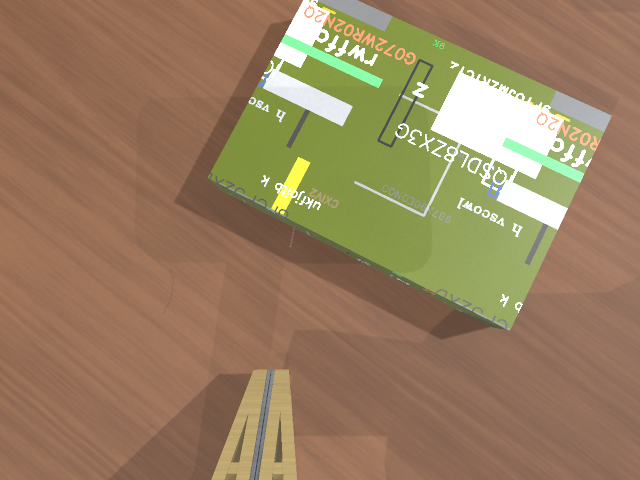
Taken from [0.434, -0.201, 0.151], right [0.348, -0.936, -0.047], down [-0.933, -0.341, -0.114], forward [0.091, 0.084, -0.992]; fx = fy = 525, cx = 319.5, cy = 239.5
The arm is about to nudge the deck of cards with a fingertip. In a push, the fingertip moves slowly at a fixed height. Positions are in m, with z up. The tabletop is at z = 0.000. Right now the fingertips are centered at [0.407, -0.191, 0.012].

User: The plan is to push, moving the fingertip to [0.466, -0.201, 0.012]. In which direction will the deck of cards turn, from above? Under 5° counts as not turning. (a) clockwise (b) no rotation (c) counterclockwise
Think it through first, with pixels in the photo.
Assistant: The push goes from [272, 383] to [385, 187].
In the photo, it goes mostly up.
The center of mass is at [403, 156].
The push's line passes through the center of mass.
Pushing up, through the center of mass, slides it with almost no turn.
Answer: b
